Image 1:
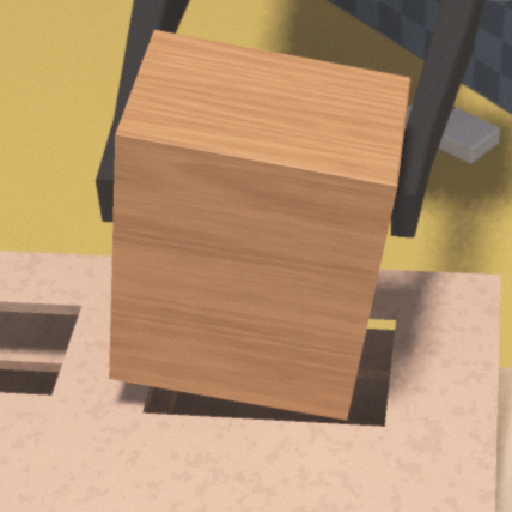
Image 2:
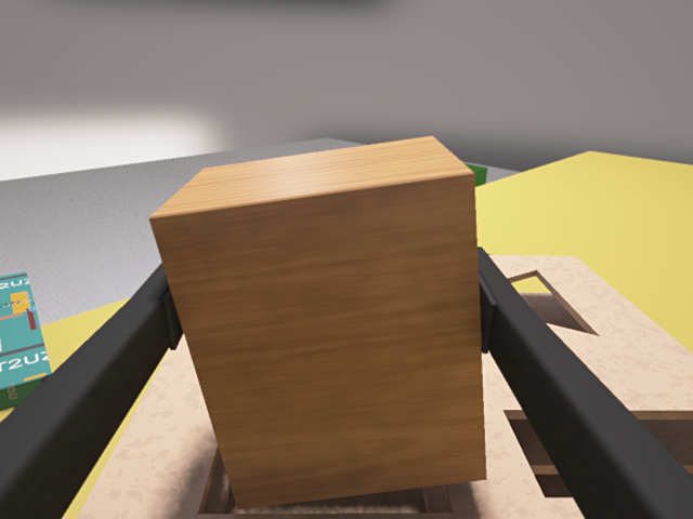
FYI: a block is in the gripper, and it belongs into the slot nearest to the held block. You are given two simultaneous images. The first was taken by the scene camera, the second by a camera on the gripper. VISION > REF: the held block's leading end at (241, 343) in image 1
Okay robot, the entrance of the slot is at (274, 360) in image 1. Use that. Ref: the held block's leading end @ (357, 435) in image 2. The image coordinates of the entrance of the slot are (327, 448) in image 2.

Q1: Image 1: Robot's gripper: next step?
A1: Tilt the block's rear end 9° to the left, pivoting on its leading end. Shift the block 8.0 mm to the right and 1.9 mm toward the viewer. Then slide it straight in.
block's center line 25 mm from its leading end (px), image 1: (250, 271)
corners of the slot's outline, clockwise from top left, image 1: (172, 299), (396, 310), (385, 426), (142, 413)
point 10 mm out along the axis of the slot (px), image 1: (271, 332)
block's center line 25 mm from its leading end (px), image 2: (345, 358)
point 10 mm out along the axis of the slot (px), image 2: (327, 419)
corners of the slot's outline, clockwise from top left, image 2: (230, 400), (423, 400), (453, 512), (197, 514)
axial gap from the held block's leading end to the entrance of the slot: 5.1 mm
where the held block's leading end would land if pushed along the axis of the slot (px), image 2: (357, 449)
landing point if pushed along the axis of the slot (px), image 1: (242, 357)
